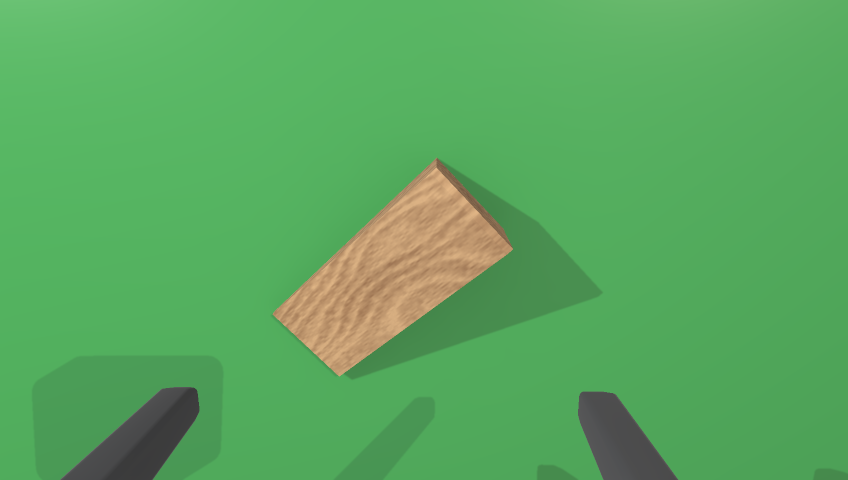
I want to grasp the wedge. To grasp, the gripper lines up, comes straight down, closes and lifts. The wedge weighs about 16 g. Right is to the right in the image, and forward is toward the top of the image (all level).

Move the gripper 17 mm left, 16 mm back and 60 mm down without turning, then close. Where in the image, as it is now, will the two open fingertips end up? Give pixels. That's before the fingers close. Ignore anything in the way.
(232, 345) and (472, 347)

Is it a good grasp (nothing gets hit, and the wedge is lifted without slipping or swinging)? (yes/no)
no

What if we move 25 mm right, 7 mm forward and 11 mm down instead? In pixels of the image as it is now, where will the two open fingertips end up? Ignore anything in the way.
(334, 343) and (690, 346)

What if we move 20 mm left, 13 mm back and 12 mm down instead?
(137, 421) and (468, 425)

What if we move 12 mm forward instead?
(192, 346) and (582, 350)

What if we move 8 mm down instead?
(214, 381) and (569, 384)

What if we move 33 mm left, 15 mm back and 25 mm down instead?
(117, 399) and (415, 402)

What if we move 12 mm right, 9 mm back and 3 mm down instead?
(265, 431) and (630, 436)
